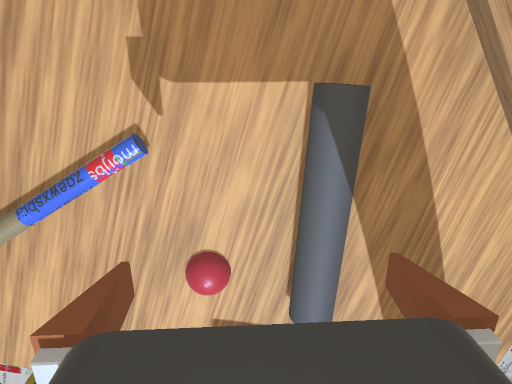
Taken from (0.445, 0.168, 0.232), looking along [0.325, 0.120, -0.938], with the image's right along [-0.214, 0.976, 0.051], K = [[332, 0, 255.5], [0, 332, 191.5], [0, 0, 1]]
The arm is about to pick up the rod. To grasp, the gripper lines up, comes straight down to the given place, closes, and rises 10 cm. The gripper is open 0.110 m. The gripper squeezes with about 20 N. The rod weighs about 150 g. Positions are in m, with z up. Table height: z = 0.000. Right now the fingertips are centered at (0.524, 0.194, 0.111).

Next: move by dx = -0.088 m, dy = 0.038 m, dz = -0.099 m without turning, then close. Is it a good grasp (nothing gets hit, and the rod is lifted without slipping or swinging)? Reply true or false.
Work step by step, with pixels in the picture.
Open fingertips: (252, 78) and (423, 77)
Their height above the table: 0.012 m
Way in: clear.
The fingers overlap it by 0.023 m from their tips.
Width at the pads: 0.034 m
Once gripped, the pads press on it head-on.
Weight: about 150 g
Center of mass: (324, 214), 0.088 m horizontally from the middle of where it's gripped
The pads can hold that.
Answer: true
